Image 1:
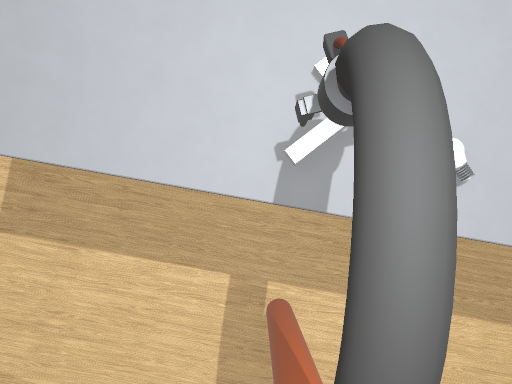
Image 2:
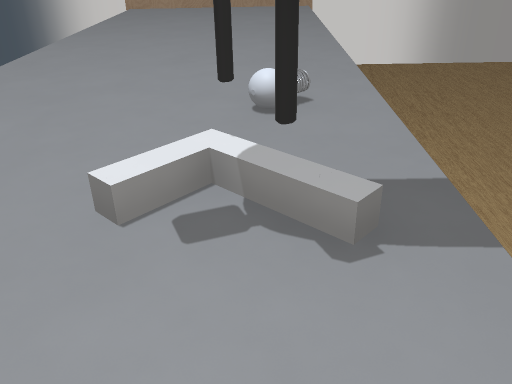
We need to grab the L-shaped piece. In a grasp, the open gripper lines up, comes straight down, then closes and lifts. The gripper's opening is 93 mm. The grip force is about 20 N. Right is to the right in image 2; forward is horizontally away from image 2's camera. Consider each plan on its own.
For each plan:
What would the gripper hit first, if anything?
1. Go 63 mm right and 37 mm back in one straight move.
Nothing
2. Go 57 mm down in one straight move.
The L-shaped piece
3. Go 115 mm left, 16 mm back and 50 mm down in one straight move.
Nothing
